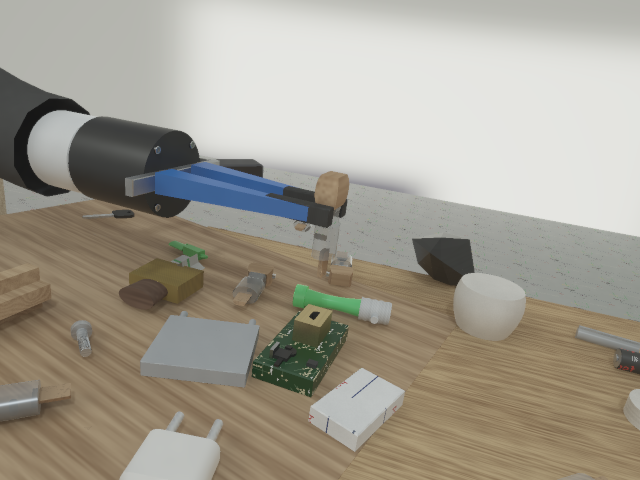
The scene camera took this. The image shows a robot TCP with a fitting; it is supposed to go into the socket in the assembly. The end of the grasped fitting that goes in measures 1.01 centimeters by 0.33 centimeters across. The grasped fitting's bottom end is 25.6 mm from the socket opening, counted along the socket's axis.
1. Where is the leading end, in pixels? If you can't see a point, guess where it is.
(321, 275)
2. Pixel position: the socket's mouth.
(314, 315)
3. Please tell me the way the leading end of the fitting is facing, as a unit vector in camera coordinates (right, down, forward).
[-0.12, 0.93, 0.34]
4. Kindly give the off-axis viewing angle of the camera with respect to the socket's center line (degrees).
61
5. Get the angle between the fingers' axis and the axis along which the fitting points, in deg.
90
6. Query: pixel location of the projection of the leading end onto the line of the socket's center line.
(319, 277)
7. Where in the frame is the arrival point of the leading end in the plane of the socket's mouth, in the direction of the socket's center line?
(316, 312)
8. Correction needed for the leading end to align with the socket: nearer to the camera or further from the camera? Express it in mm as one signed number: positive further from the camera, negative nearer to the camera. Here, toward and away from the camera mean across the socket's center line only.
-4
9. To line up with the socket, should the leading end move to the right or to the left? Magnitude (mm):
1 mm left
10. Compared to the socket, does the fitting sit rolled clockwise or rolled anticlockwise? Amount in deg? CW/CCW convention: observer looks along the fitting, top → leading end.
Can't tell exactly from this view: somewhere between 6° clockwise and 22° anticlockwise. I'd look again from closer, or from another side.
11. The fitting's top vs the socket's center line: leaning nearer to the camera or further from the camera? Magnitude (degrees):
0°
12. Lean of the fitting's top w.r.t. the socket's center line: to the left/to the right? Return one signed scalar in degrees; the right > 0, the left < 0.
0
